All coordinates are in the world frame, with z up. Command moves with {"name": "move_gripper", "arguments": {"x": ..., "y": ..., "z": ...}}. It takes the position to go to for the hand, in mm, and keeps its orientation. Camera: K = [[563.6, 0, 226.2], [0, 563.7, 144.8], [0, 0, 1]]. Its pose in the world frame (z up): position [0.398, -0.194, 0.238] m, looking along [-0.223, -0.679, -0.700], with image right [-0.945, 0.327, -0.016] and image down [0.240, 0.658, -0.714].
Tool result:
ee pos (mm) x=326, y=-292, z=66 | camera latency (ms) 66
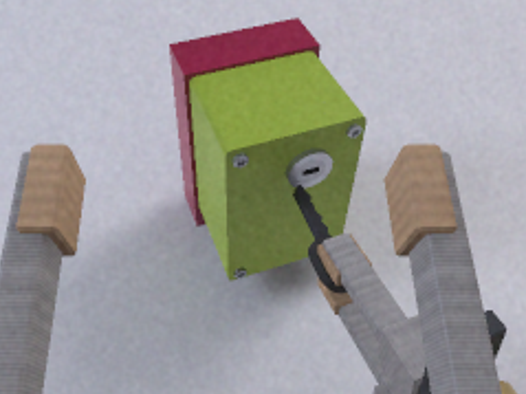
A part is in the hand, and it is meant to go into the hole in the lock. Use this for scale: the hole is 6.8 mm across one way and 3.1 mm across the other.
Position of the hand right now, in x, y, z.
x=326, y=-292, z=66

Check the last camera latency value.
66 ms

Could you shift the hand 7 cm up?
{"name": "move_gripper", "arguments": {"x": 326, "y": -292, "z": 136}}
